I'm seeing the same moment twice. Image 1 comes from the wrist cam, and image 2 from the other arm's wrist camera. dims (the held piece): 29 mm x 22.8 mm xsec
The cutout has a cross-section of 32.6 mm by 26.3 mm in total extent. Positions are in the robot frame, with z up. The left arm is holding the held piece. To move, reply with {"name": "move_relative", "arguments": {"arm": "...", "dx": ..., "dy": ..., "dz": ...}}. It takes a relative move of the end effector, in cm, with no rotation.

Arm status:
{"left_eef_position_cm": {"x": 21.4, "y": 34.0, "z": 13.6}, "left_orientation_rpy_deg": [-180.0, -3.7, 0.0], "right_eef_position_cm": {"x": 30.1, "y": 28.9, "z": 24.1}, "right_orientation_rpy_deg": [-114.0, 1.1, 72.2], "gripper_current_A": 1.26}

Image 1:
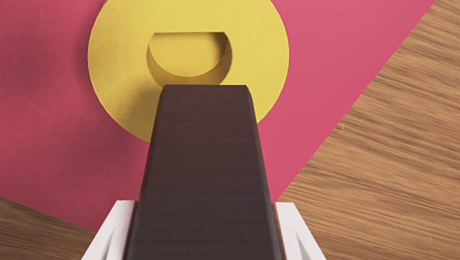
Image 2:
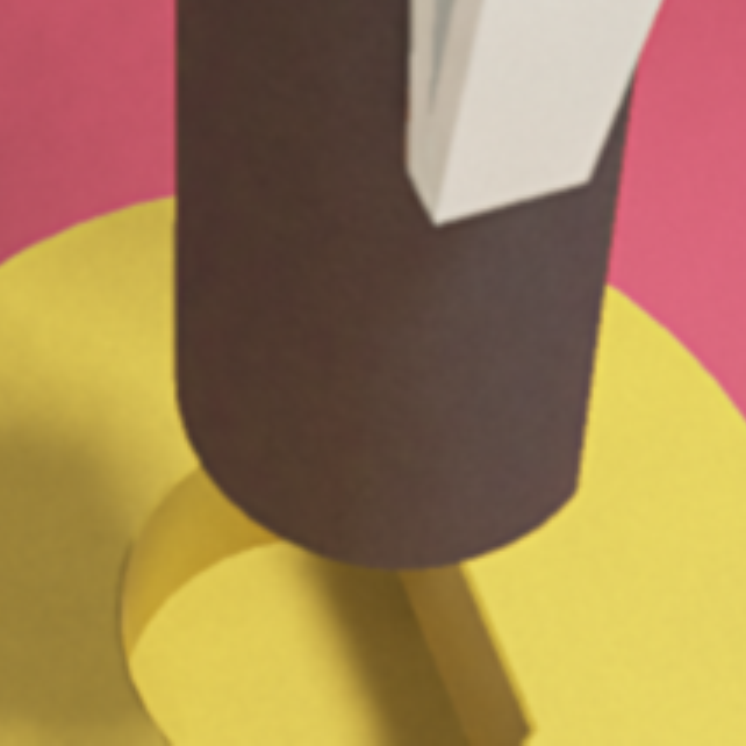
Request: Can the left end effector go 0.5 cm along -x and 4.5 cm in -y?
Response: {"name": "move_relative", "arguments": {"arm": "left", "dx": -0.5, "dy": -4.5, "dz": 0.0}}
